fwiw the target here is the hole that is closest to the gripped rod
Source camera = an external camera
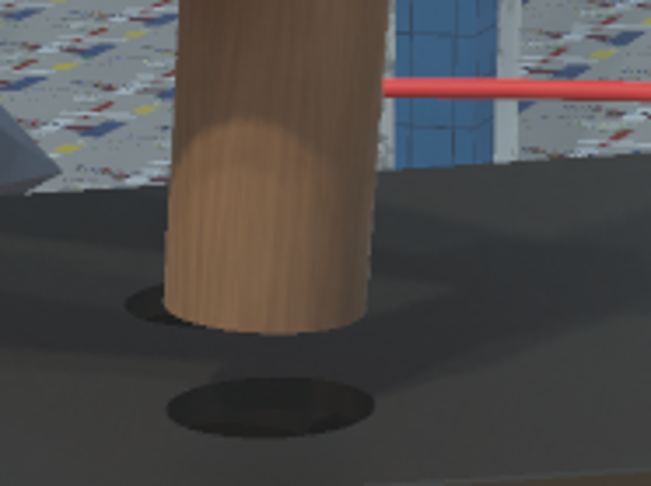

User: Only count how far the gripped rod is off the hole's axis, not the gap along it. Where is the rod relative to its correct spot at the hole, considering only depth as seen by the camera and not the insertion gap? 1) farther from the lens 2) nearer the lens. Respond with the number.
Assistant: 1
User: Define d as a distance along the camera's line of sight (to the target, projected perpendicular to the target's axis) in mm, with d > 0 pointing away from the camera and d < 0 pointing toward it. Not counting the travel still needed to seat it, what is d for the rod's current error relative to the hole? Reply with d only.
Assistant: 4.2
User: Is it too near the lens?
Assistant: No
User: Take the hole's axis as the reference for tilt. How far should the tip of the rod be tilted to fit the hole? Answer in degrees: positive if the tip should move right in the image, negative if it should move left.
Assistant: +4°
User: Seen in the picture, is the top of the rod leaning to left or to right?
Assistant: right
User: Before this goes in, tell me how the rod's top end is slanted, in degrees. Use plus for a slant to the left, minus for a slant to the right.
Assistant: -4°
